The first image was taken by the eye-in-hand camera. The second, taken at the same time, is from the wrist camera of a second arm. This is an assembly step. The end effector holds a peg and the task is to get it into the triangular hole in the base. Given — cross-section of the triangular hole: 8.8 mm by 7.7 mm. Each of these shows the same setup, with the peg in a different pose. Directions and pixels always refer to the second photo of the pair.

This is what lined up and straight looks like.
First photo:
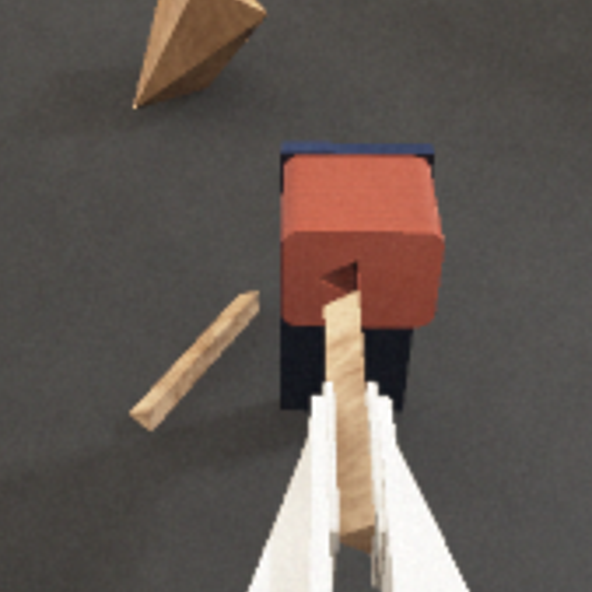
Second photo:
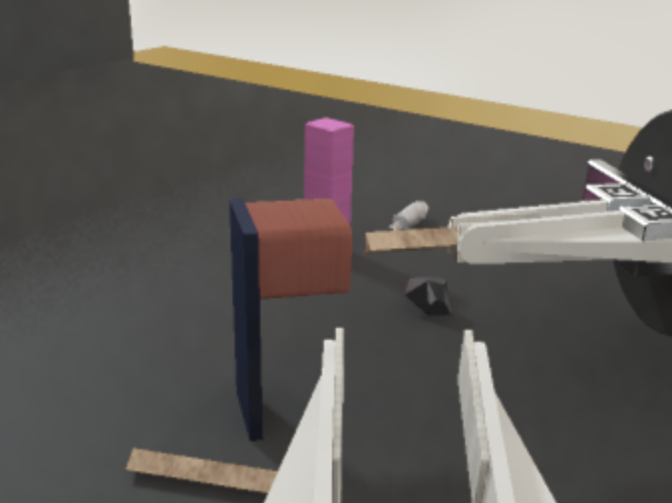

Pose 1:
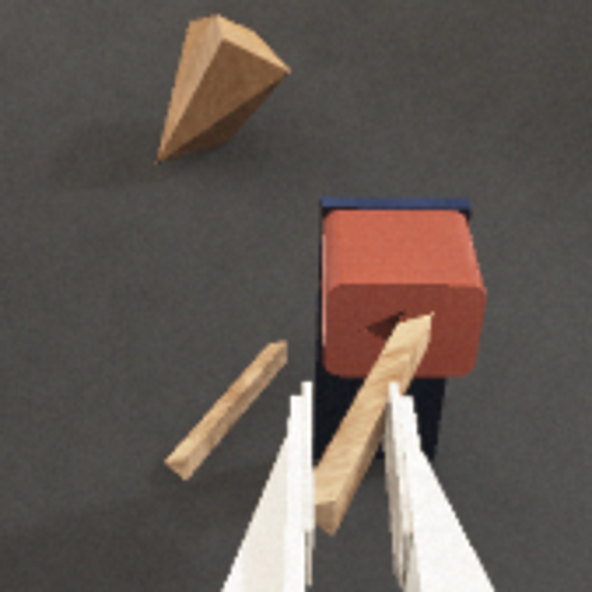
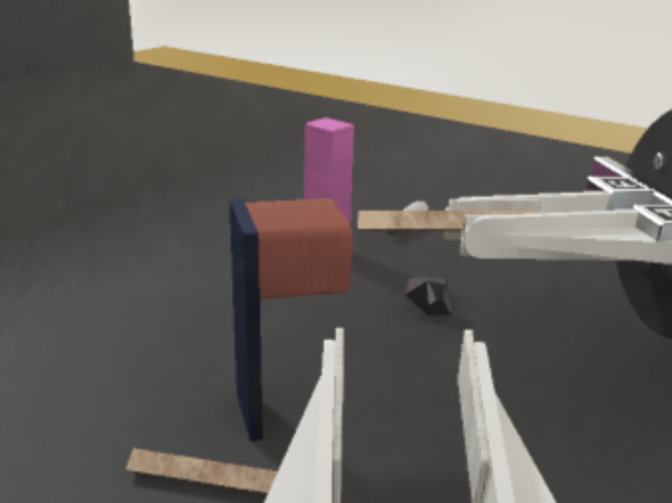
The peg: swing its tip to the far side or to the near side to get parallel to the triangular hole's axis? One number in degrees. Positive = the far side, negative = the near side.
-21

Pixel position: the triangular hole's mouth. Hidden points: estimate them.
[341, 247]

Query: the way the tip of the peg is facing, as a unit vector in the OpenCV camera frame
[-0.99, -0.02, 0.11]

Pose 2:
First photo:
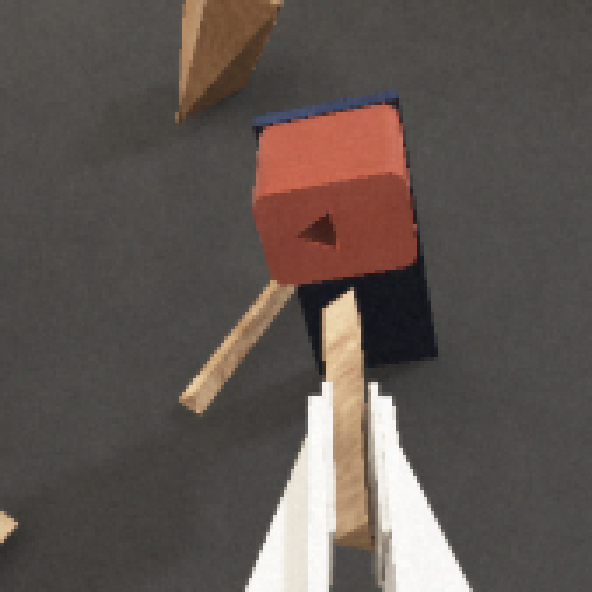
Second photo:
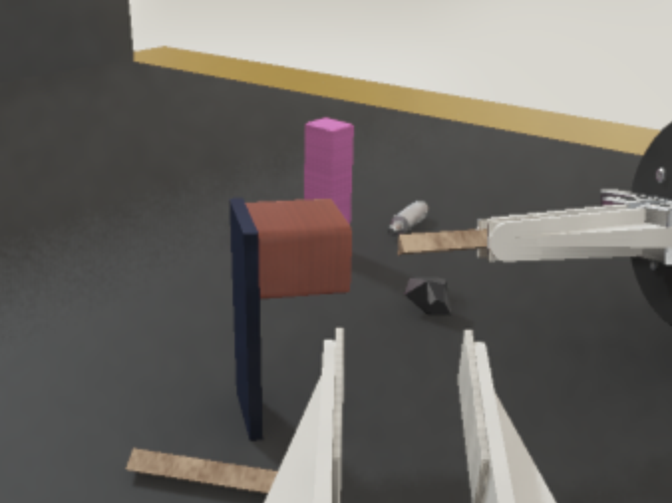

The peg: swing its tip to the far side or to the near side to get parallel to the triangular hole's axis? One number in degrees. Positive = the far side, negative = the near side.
1

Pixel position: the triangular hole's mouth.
[341, 247]

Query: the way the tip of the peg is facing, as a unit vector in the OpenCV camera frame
[-0.96, 0.10, -0.25]

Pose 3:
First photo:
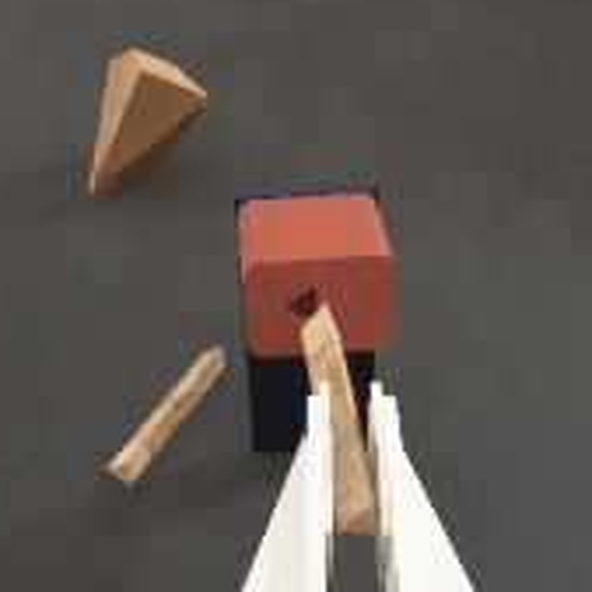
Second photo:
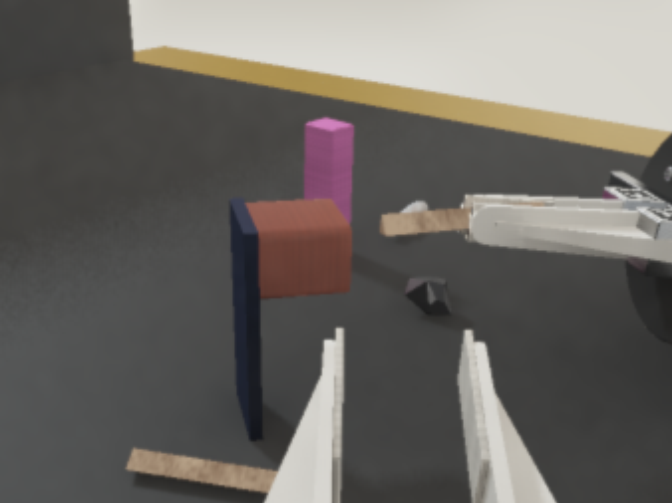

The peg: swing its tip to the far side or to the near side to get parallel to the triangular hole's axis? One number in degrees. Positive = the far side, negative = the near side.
0

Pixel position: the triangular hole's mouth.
[341, 247]

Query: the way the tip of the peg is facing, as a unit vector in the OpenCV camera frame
[-0.96, 0.12, -0.24]

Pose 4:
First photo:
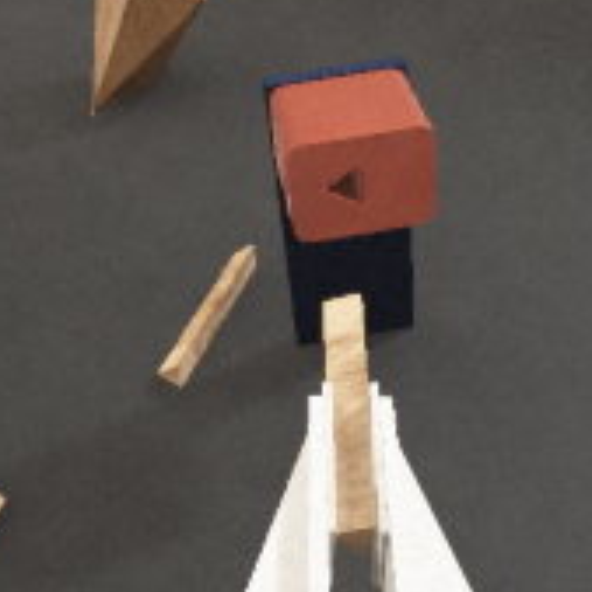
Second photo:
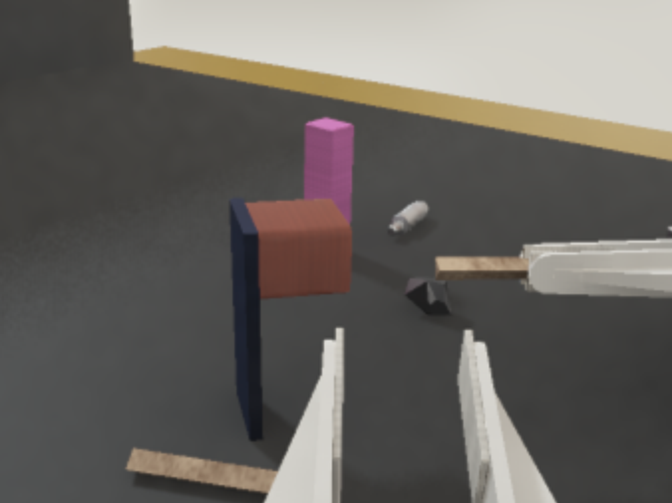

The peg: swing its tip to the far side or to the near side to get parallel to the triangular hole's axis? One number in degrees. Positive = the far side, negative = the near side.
-7

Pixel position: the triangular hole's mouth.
[341, 247]

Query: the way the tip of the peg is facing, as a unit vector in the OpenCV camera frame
[-0.99, 0.01, -0.12]
